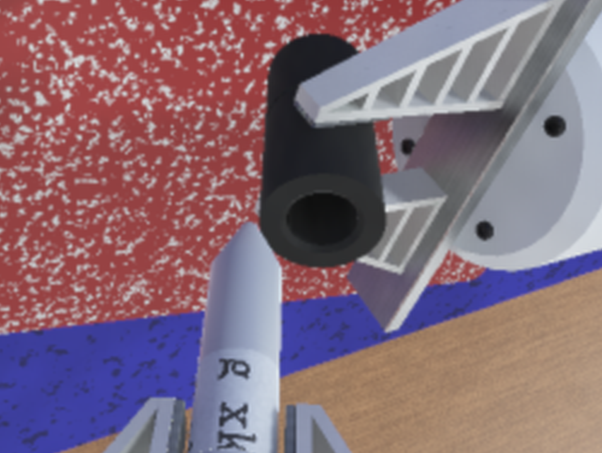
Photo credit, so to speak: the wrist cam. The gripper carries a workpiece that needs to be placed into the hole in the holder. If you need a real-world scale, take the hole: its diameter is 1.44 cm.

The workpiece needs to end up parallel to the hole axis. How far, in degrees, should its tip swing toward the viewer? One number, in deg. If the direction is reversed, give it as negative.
0
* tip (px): (249, 228)
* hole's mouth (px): (322, 223)
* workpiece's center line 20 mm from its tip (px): (243, 304)
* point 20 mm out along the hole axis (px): (324, 298)
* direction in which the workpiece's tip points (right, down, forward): [0.06, -0.66, 0.75]
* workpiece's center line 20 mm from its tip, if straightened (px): (243, 304)
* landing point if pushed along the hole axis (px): (249, 221)
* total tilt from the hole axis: 0°
